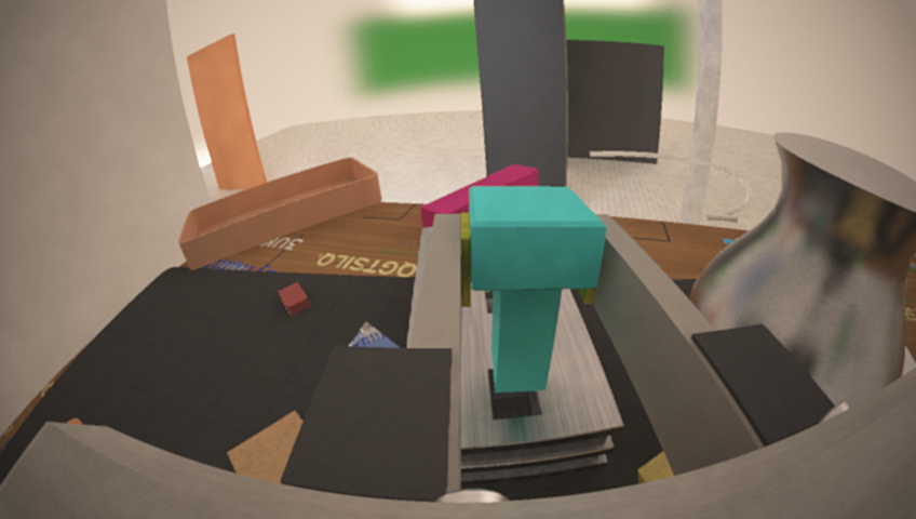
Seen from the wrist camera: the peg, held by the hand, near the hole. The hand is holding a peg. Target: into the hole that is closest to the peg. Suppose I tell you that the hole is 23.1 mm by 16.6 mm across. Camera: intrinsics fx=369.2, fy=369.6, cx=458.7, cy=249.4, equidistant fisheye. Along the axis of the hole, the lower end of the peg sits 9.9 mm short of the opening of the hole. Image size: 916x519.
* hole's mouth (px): (513, 391)
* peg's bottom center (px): (516, 367)
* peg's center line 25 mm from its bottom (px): (522, 306)
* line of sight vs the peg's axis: 47 deg
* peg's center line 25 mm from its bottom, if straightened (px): (517, 312)
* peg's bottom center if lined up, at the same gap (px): (513, 373)
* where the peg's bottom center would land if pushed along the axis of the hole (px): (516, 385)
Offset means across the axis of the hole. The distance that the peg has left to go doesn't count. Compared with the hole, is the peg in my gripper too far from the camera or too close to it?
It's too far from the camera.
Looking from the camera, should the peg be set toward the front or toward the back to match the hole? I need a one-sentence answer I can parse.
It should be set toward the front.
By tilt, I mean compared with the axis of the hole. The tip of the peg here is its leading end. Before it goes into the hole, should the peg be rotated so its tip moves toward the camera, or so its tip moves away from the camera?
It should be rotated so its tip moves away from the camera.
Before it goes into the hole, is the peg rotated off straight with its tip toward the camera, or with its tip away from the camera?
It's rotated with its tip toward the camera.
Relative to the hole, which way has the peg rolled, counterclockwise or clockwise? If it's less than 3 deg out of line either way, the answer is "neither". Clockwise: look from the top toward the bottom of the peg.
neither
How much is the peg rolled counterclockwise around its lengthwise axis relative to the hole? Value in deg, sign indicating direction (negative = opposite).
-1
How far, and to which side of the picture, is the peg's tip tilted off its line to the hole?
3° to the left
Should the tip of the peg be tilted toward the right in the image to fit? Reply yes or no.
yes
